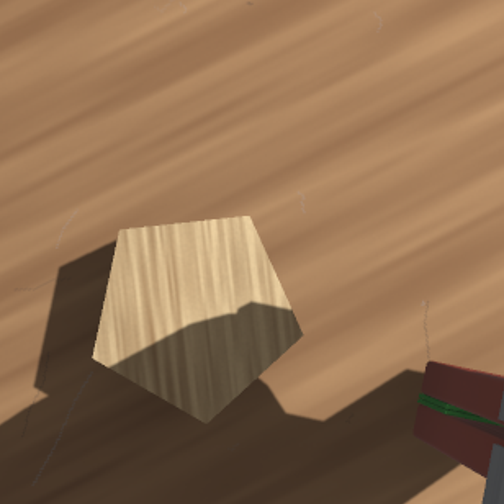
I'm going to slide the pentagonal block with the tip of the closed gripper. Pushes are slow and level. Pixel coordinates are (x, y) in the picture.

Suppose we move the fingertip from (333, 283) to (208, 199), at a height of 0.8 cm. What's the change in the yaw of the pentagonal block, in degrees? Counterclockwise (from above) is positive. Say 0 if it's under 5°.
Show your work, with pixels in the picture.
In the picture, it goes mostly left.
The center of mass is at (193, 311).
The push's line passes above the center of mass.
Pushing left, above the center of mass, turns it counterclockwise.
Answer: 27
